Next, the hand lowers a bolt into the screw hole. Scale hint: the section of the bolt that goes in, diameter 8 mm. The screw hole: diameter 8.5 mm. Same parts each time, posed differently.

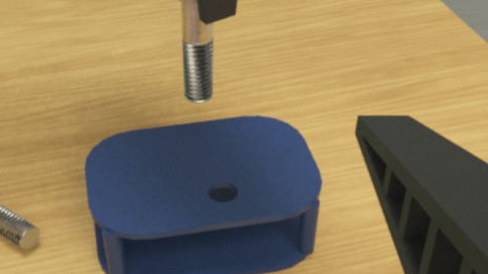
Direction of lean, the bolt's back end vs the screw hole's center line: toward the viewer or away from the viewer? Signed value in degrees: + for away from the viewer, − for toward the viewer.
-1
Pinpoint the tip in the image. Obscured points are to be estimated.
[198, 95]
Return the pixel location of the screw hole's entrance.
[223, 192]

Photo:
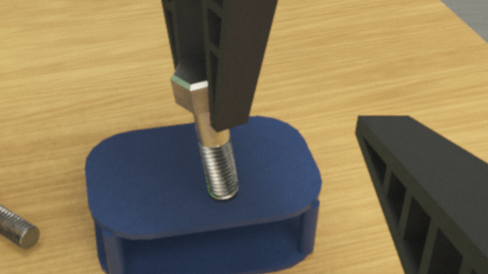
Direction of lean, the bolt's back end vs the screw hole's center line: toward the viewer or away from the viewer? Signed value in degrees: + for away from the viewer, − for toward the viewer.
-2
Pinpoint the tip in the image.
[223, 189]
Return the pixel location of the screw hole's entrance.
[223, 192]

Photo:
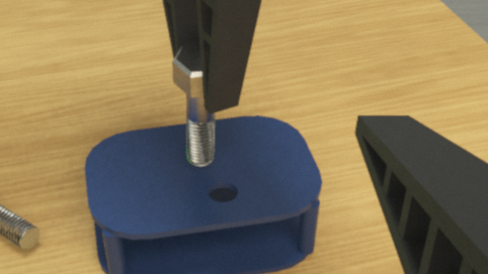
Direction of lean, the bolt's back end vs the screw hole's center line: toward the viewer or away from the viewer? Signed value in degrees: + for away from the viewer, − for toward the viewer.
-10
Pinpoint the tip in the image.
[200, 156]
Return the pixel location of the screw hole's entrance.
[223, 192]

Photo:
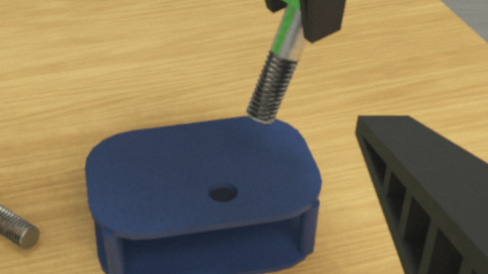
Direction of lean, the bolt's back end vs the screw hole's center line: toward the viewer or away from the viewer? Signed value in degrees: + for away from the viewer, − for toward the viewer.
11
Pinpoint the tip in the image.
[259, 116]
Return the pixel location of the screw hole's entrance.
[223, 192]

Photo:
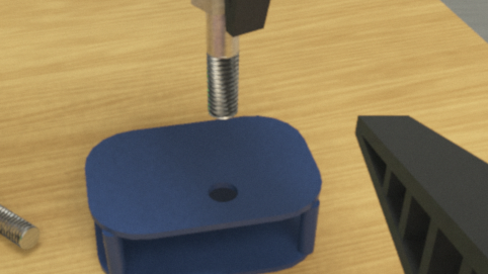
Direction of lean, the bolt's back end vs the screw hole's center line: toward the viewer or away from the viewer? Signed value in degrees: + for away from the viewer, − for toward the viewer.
0
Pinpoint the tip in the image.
[222, 111]
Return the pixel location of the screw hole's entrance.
[223, 192]

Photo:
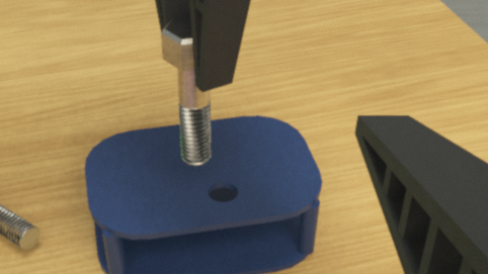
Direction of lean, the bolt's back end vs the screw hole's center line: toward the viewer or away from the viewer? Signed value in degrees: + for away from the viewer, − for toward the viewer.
0
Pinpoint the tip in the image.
[196, 156]
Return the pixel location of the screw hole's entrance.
[223, 192]

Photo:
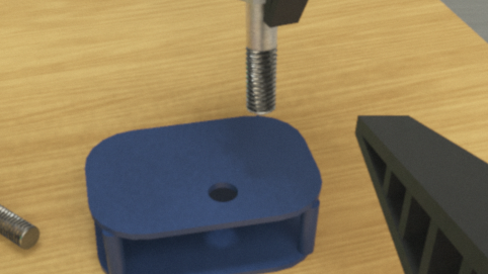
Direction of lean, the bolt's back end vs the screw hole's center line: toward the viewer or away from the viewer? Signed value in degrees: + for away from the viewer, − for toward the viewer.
8
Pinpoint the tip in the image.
[260, 108]
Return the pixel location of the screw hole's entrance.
[223, 192]
